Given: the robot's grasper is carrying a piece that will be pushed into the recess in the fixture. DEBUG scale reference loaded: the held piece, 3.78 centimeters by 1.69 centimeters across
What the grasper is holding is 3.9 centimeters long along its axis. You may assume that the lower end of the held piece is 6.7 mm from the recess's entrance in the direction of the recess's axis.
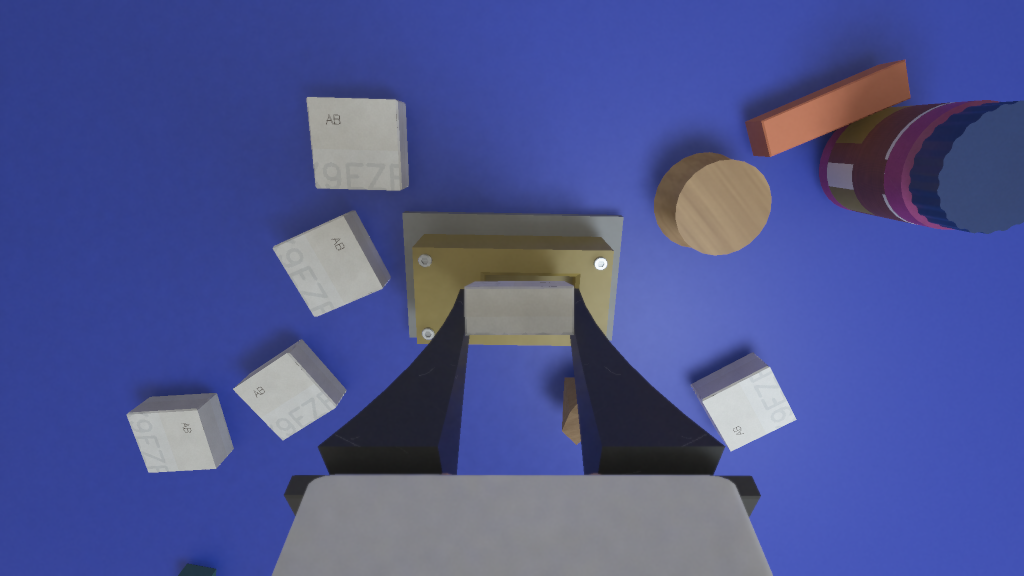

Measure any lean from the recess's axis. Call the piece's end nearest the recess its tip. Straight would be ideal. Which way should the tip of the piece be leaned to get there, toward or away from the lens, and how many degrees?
Toward the lens, 15°
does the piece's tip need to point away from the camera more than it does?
no
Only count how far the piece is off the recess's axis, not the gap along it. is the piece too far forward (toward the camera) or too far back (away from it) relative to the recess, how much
too far forward, 1.3 mm
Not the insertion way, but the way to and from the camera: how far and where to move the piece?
1.3 mm farther from the camera
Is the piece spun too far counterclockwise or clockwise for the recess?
Counterclockwise
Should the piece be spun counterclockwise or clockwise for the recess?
Clockwise
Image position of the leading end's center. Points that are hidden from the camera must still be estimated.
(519, 300)
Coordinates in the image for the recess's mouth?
(529, 297)
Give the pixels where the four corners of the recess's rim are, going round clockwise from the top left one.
(484, 276), (576, 277), (573, 318), (484, 316)
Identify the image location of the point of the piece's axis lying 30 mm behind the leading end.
(519, 308)
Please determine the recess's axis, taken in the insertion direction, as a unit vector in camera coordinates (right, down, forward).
[0.00, -0.31, 0.95]
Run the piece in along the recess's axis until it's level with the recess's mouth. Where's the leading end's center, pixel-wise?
(519, 295)
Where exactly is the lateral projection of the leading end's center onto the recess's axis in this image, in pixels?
(530, 302)
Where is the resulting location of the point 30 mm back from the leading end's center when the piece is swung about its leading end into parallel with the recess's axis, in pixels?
(521, 328)
